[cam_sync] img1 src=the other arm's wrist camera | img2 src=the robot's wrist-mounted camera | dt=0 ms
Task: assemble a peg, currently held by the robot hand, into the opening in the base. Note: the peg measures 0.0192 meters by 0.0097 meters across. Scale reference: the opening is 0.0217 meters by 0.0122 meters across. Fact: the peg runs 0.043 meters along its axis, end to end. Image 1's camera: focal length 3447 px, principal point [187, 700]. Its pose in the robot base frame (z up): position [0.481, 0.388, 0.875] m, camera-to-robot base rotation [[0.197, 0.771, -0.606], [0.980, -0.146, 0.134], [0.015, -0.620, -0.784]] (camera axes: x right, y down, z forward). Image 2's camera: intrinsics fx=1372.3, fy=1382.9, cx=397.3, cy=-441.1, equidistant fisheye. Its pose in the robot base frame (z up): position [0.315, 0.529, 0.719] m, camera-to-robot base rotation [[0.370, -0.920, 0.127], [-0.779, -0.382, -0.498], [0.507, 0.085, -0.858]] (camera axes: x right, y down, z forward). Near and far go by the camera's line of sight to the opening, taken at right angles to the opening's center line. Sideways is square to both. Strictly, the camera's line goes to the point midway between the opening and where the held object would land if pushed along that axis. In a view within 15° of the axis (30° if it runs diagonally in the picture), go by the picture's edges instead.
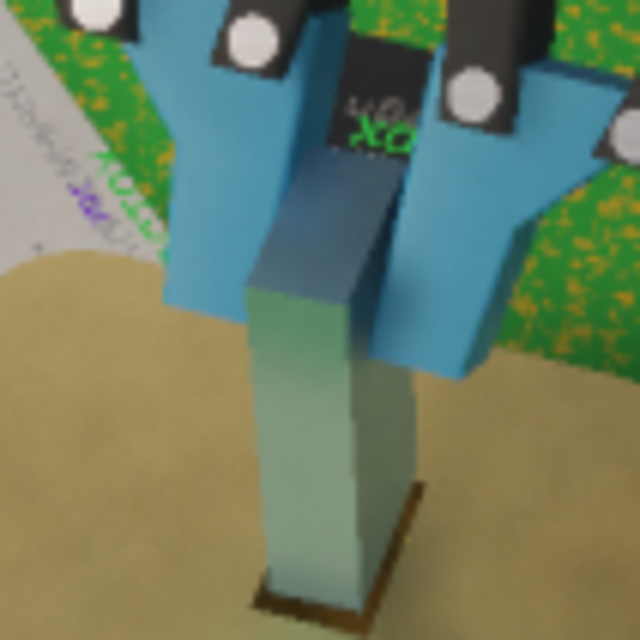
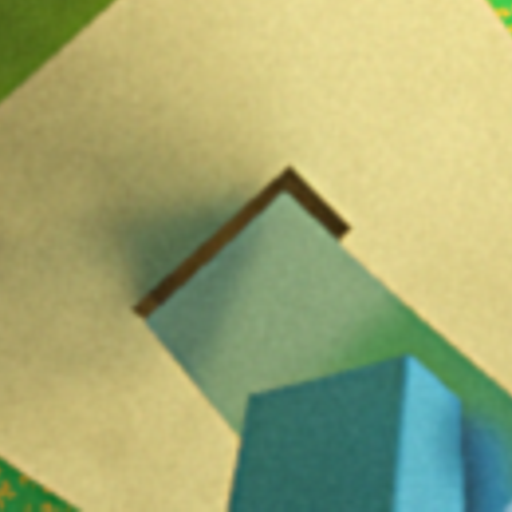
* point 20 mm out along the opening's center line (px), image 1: [349, 407]
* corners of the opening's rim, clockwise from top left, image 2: [129, 309], [289, 163], [353, 228], [202, 368]
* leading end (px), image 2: [239, 280]
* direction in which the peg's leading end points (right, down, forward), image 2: [-0.57, -0.13, 0.81]

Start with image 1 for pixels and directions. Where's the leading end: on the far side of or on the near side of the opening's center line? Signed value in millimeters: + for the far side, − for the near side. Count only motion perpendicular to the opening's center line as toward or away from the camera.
1

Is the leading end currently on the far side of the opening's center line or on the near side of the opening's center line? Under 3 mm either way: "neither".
neither
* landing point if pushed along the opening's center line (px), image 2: [236, 276]
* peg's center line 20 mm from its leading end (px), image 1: [336, 394]
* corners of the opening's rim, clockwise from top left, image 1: [313, 454], [426, 483], [367, 639], [249, 608]
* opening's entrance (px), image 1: [339, 544]
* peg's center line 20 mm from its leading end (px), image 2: [349, 395]
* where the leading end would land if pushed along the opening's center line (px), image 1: [343, 536]
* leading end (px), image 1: [344, 530]
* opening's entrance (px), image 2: [244, 269]

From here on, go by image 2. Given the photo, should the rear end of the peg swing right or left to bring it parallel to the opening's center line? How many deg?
left, 2°
